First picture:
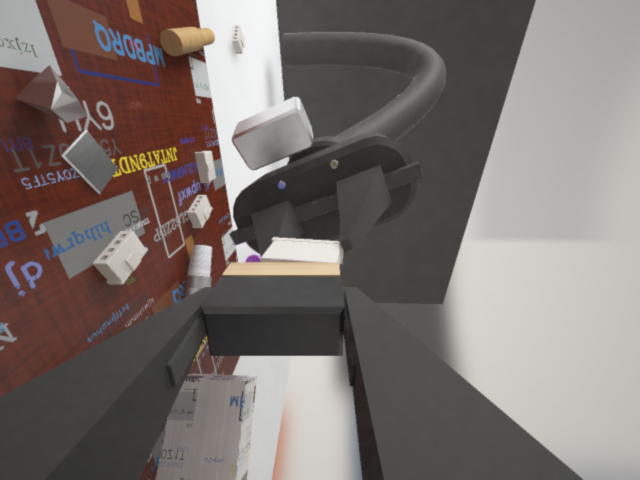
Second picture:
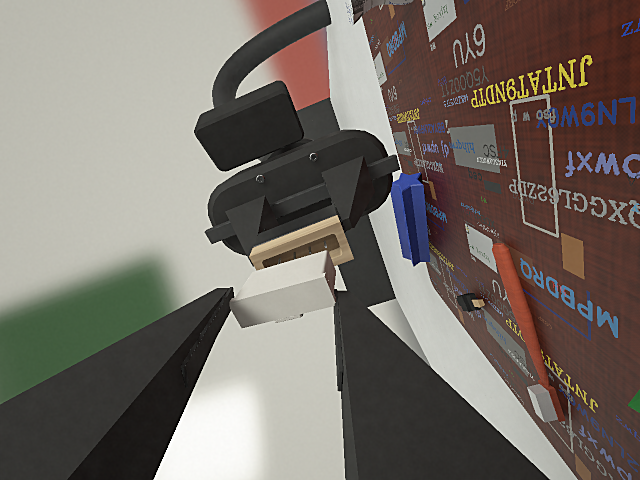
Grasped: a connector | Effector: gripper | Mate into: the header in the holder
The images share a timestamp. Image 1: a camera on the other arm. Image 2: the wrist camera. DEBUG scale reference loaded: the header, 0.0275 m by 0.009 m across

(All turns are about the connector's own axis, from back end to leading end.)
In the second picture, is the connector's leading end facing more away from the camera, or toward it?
Away
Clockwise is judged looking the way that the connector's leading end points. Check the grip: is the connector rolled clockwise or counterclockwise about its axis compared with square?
Counterclockwise
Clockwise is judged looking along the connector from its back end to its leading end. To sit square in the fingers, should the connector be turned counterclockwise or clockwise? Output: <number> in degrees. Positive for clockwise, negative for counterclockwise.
21
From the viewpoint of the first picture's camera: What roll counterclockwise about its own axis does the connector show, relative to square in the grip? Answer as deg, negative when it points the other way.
-21
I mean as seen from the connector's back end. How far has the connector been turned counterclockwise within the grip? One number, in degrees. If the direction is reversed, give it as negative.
21
